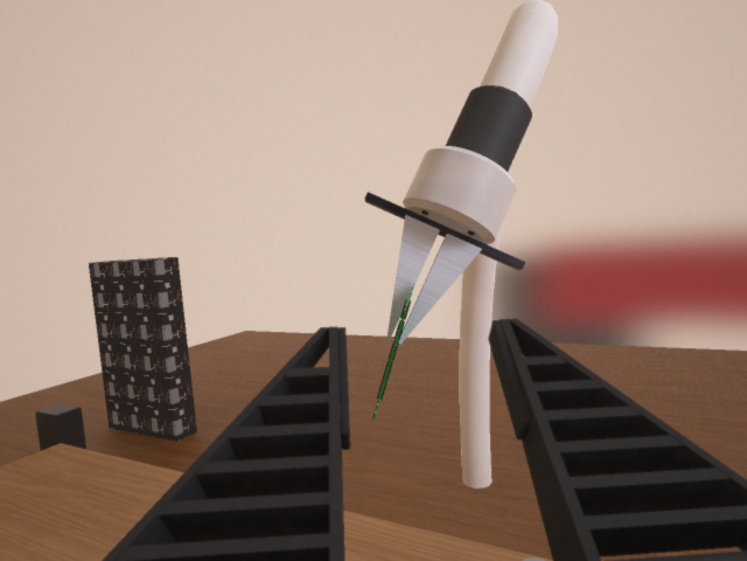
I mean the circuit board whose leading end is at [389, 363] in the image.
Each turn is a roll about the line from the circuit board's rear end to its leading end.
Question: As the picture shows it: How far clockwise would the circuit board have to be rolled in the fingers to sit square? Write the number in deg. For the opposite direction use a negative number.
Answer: +8
